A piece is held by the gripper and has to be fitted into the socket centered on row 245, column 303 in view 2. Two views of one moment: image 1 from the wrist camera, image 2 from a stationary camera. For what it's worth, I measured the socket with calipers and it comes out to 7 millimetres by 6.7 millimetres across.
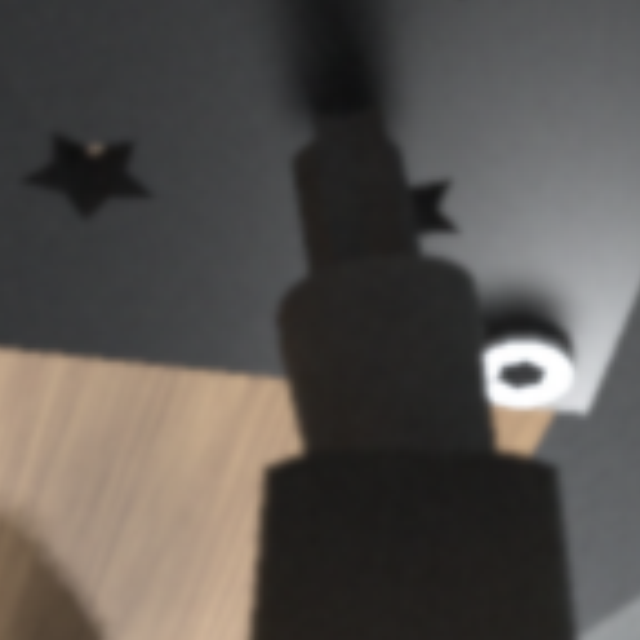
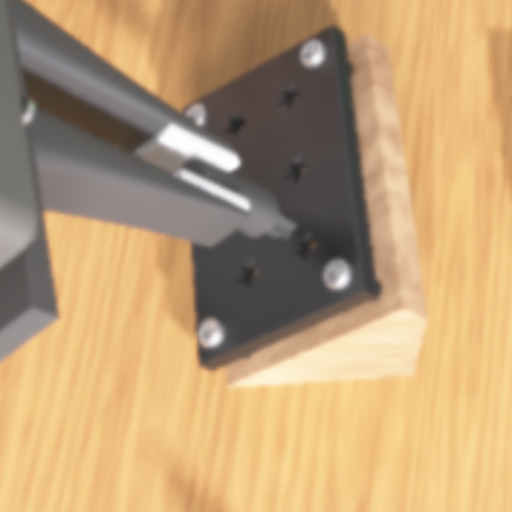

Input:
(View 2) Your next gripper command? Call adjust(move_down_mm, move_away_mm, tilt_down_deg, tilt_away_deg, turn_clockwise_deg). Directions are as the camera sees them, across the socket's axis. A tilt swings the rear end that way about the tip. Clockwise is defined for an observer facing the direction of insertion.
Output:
adjust(1.8, -6.4, 3, 9, 10)
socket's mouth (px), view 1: (401, 211)
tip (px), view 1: (345, 139)
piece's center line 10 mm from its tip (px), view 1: (374, 302)
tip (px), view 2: (286, 228)
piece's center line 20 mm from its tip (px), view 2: (235, 198)
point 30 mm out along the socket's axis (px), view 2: (206, 201)
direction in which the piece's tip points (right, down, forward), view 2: [0.53, 0.42, 0.74]
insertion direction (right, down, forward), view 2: [0.66, 0.40, 0.64]
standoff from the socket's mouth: 1 mm
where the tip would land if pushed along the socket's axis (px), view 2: (288, 229)
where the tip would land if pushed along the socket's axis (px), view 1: (345, 130)
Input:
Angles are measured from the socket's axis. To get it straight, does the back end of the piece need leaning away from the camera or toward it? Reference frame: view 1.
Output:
Toward the camera
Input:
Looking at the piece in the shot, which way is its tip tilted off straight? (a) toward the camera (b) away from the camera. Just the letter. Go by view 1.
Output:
a
